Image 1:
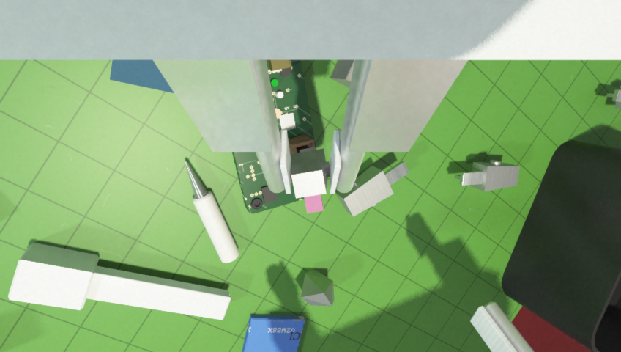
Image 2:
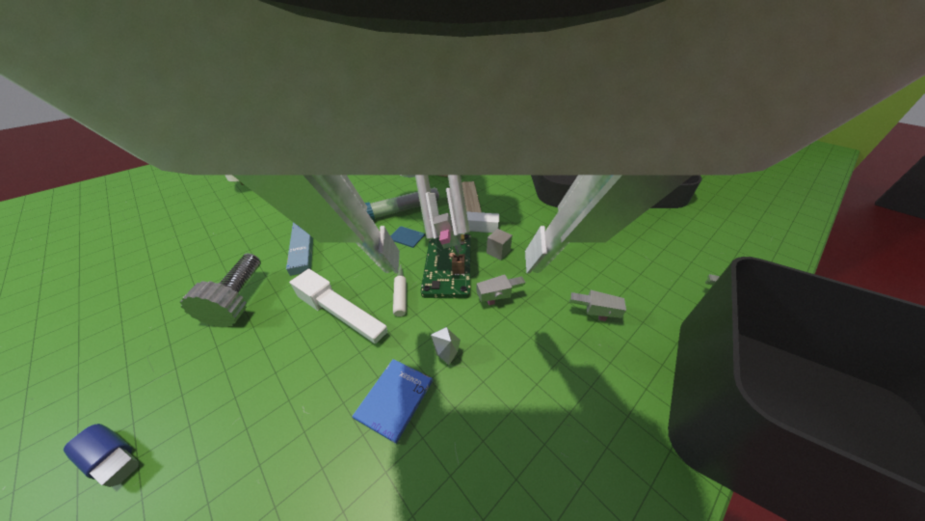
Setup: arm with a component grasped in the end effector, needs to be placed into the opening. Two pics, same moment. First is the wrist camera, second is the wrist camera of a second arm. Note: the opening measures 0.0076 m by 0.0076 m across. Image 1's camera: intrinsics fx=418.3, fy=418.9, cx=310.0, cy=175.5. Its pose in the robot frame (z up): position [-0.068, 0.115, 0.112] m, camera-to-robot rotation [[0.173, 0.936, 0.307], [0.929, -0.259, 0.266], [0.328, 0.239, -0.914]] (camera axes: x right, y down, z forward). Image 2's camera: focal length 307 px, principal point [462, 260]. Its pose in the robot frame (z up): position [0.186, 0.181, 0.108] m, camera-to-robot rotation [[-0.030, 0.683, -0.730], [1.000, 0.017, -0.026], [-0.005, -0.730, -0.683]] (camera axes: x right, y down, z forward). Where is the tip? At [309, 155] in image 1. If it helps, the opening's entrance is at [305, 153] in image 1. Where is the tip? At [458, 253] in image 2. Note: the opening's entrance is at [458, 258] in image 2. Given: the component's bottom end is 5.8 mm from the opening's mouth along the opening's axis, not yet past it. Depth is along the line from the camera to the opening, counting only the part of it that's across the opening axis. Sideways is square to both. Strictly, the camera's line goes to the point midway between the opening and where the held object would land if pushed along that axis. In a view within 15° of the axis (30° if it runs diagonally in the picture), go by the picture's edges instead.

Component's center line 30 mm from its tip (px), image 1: [308, 176]
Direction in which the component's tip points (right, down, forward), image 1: [0.00, -0.33, 0.95]
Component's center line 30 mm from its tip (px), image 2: [445, 227]
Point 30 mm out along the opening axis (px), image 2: [457, 231]
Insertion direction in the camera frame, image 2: [0.01, 0.73, 0.68]
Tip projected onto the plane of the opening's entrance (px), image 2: [458, 258]
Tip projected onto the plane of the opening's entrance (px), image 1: [305, 153]
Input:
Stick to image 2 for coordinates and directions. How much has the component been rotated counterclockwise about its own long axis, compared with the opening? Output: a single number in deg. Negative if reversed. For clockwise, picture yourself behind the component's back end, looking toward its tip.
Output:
0
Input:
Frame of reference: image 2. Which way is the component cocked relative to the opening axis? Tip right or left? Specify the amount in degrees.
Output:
Right, 20 degrees
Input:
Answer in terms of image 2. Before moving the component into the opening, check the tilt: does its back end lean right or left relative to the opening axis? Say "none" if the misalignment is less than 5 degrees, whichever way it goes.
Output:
Left
